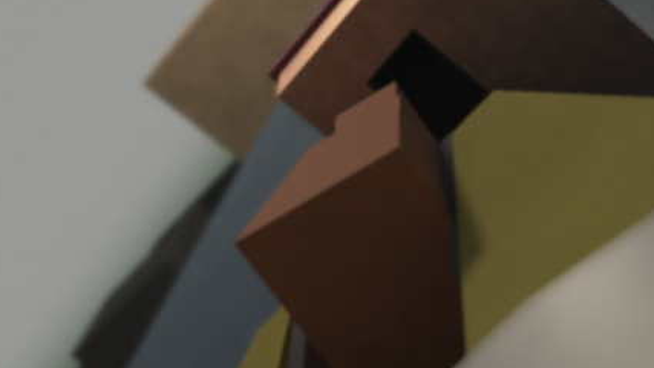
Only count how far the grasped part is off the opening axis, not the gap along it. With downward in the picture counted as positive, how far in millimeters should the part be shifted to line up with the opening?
-1.4 mm
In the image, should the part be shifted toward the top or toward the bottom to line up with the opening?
Toward the top
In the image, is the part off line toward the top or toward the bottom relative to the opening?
Toward the bottom
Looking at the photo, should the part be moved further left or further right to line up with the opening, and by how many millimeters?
Further right, 6.0 mm
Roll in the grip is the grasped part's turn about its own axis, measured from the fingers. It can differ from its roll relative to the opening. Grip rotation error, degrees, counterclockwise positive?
-16°
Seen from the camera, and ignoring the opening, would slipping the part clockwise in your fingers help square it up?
No
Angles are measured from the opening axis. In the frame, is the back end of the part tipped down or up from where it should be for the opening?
down
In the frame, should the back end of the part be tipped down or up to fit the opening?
up
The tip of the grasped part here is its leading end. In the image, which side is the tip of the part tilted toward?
Right
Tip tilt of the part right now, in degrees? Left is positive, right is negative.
-3°
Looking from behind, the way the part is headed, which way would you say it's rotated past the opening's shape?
Clockwise.
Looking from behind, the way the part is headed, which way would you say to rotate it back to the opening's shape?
Counterclockwise.
